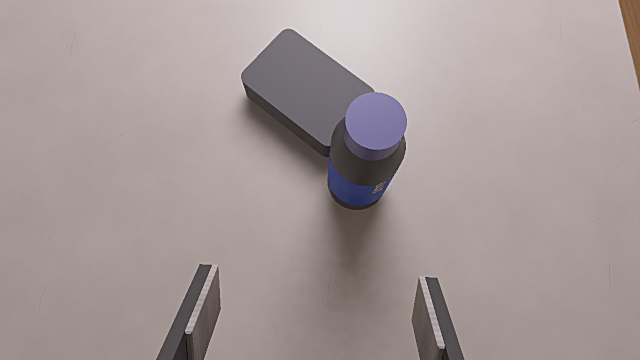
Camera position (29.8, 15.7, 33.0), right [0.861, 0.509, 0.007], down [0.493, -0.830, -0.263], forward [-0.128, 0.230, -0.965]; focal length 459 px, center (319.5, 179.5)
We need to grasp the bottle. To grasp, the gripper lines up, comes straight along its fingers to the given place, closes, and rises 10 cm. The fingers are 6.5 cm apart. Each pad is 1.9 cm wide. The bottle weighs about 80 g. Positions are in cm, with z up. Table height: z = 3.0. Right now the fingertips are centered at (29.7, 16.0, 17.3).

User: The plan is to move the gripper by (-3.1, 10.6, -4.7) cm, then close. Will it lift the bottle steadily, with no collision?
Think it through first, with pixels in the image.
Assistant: Open fingertips: (306, 67) and (438, 74)
Their height above the table: 9.6 cm
Way in: clear.
The fingers overlap it by 2.2 cm from their tips.
They meet a corner or a slope.
That's too steep for friction to hold.
Answer: No.

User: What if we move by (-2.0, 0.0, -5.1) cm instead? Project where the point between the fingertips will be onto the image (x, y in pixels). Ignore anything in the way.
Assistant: (277, 271)

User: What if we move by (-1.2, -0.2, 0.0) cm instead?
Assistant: (282, 280)

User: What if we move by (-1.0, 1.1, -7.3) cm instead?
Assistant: (311, 266)
